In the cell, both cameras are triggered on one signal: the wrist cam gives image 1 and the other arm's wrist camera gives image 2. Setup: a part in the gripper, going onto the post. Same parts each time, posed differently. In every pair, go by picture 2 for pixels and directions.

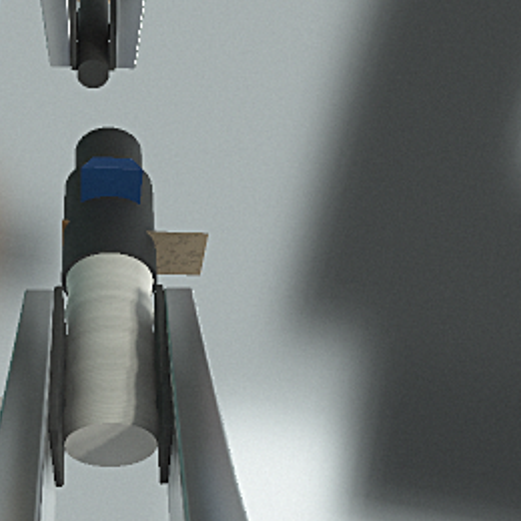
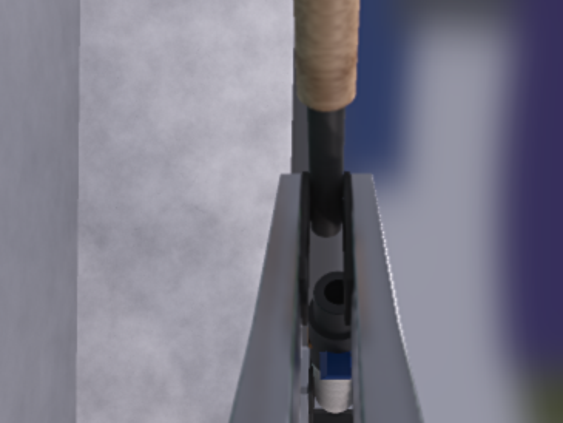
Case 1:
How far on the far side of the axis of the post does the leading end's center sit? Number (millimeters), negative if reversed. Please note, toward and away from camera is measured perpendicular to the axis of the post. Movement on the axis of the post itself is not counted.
+0.2

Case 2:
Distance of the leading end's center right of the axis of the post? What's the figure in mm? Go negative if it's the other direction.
+3.4

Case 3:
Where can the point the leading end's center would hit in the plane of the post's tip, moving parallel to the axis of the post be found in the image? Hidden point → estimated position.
(340,224)

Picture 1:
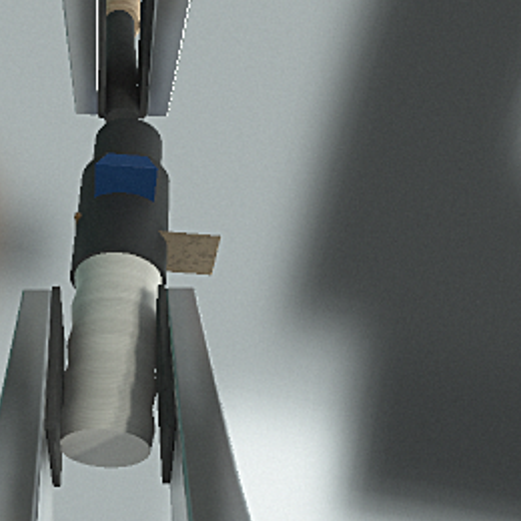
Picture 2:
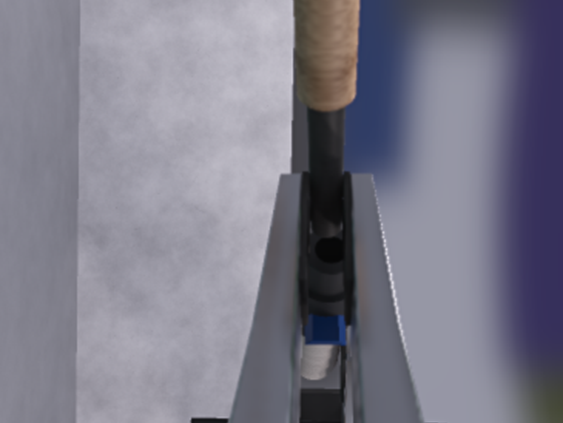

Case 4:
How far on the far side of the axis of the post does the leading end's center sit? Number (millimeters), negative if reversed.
-1.0

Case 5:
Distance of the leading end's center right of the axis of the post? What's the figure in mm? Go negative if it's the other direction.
+1.2

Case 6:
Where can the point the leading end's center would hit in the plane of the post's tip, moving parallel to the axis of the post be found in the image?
(331,228)
